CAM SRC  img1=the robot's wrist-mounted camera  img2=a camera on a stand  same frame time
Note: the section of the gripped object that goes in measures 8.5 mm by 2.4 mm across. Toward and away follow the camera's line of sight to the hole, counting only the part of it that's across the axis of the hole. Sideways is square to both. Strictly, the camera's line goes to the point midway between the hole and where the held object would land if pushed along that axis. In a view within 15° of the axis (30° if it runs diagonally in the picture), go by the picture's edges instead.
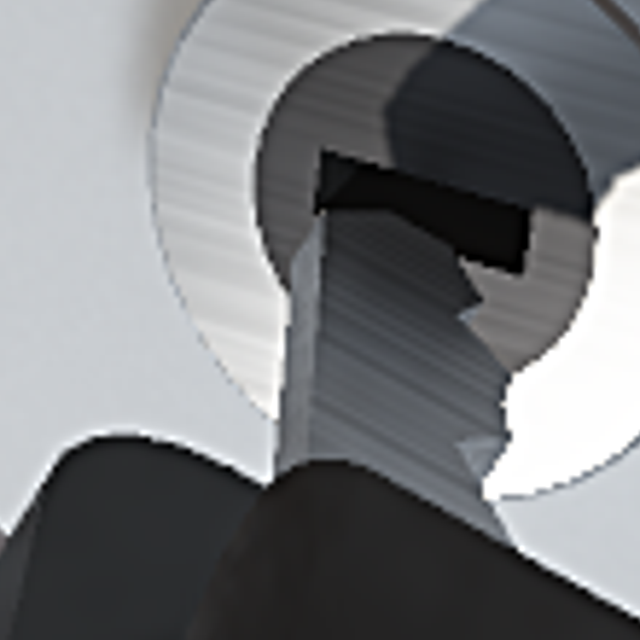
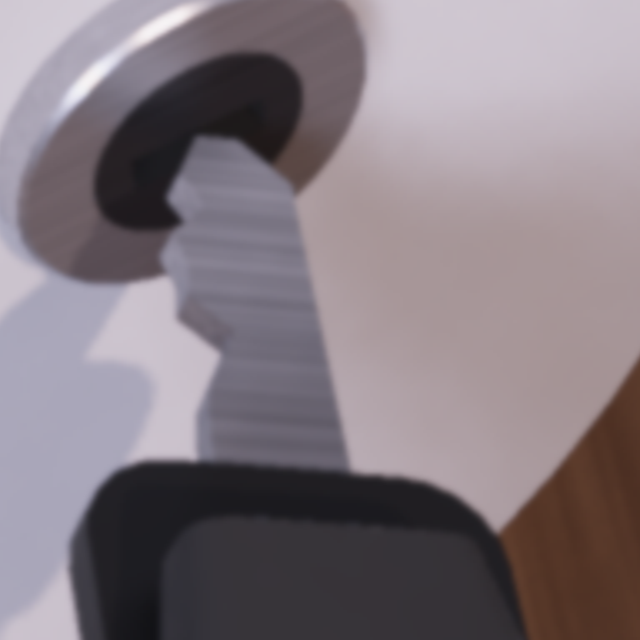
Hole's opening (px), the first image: (421, 211)
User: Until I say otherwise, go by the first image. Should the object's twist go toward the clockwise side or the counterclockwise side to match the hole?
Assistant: counterclockwise
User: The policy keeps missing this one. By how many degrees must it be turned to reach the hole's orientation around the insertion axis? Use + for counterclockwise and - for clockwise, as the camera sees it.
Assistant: 24°
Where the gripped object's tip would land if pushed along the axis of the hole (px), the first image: (420, 237)
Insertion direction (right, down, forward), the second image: [-0.51, -0.69, 0.52]
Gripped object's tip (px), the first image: (405, 253)
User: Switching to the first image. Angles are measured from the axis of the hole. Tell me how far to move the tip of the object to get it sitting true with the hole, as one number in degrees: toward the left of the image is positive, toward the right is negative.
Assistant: -18°
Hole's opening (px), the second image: (198, 142)
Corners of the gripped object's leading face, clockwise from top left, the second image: (196, 136), (237, 140), (223, 165), (183, 161)
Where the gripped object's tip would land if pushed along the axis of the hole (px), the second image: (196, 132)
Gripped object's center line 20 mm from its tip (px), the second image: (264, 424)
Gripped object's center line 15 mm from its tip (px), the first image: (403, 460)
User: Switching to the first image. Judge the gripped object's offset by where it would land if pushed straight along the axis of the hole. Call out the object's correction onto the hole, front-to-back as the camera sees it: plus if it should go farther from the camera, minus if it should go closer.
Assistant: -0.9 mm
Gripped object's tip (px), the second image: (210, 151)
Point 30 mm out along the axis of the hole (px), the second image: (461, 499)
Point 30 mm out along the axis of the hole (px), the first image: (68, 591)
